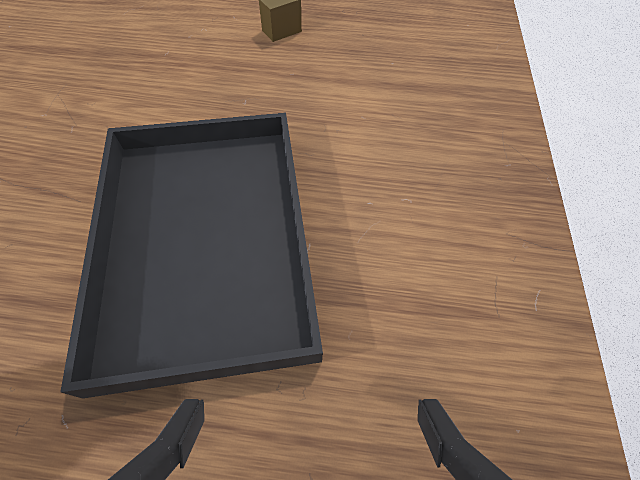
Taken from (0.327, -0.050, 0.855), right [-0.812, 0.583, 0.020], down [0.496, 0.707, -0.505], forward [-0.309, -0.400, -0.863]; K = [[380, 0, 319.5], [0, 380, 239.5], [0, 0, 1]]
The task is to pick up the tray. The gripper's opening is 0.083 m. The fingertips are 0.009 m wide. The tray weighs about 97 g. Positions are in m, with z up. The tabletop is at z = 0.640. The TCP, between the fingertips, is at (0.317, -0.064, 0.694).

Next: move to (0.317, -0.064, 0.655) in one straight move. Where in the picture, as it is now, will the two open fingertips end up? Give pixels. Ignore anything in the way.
(224, 419) and (398, 419)

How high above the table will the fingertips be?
0.015 m

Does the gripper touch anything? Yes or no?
No
